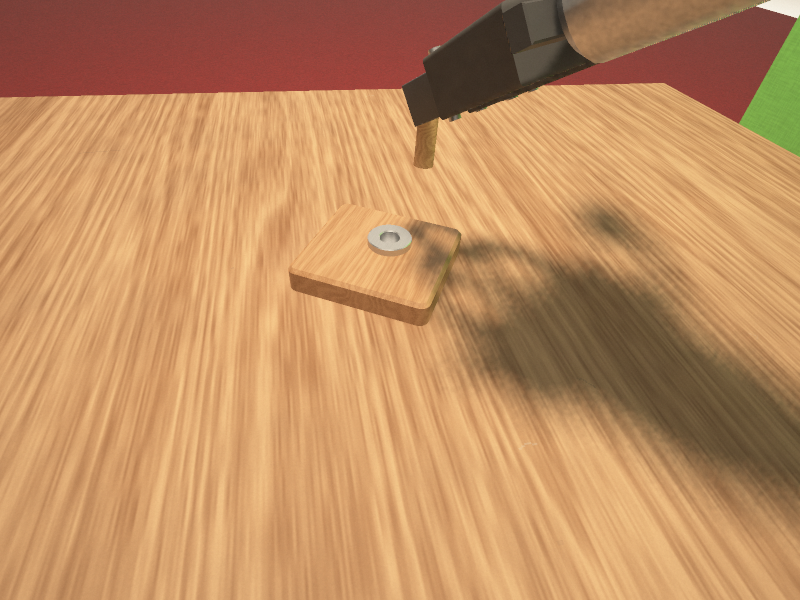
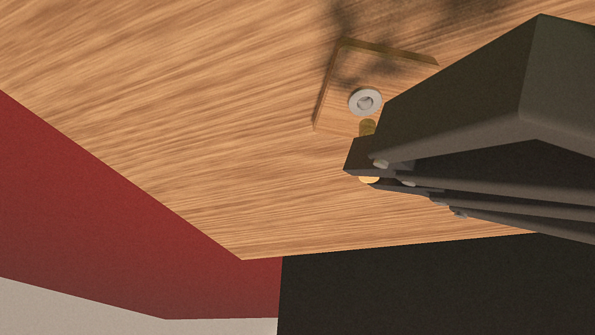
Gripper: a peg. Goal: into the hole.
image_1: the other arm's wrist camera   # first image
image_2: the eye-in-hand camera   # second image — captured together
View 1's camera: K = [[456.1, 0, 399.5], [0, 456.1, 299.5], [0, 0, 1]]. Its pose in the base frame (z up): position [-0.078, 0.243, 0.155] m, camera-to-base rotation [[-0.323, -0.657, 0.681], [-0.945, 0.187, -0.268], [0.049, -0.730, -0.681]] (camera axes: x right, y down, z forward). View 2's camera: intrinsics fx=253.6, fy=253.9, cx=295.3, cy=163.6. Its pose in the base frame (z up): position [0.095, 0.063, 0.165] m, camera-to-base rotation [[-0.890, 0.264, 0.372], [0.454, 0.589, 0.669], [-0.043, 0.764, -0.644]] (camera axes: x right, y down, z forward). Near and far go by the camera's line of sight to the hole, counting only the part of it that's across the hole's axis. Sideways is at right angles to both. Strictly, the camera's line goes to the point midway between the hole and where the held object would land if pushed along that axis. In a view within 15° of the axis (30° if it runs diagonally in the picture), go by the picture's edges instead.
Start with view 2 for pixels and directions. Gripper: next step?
Swing the peg's back end 6° right and 3° farther from the camera, pivoting on its leading end. Move the peg 1 mm right and 15 mm farther from the camera. Then slide it straight in.
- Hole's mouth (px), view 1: (389, 236)
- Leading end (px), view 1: (423, 165)
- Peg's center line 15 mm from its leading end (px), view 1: (426, 132)
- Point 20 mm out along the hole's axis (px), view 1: (391, 203)
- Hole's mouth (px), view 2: (365, 103)
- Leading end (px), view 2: (367, 124)
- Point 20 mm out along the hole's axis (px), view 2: (369, 122)
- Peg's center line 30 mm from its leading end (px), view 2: (368, 165)
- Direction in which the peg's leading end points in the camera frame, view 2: [0.16, -0.75, 0.64]
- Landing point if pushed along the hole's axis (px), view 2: (359, 86)
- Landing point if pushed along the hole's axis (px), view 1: (417, 232)
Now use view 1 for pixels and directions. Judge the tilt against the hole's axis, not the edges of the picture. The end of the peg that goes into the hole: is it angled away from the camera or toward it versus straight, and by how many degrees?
Toward the camera, 7°
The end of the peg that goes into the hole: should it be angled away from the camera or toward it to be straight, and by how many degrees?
Away from the camera, 7°
